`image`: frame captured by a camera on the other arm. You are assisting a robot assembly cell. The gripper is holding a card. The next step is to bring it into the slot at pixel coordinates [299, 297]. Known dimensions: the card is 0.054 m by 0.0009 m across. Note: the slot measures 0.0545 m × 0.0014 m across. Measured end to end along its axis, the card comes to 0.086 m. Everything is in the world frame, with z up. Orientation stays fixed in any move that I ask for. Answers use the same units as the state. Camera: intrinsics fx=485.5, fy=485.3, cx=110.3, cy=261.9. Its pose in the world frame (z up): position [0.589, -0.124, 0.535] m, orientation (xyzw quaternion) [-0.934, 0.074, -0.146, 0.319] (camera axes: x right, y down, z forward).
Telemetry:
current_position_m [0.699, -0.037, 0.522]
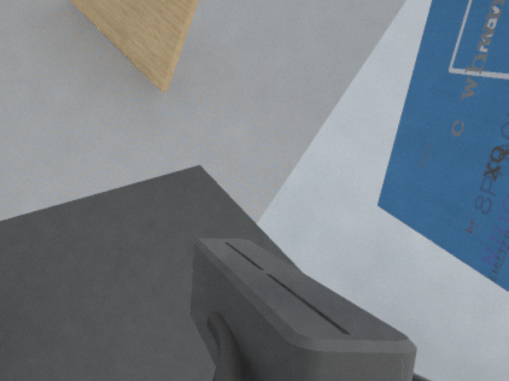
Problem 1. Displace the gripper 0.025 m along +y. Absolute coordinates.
[0.699, -0.012, 0.522]

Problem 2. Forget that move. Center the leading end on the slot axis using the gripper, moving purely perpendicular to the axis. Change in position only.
[-0.026, 0.011, -0.009]
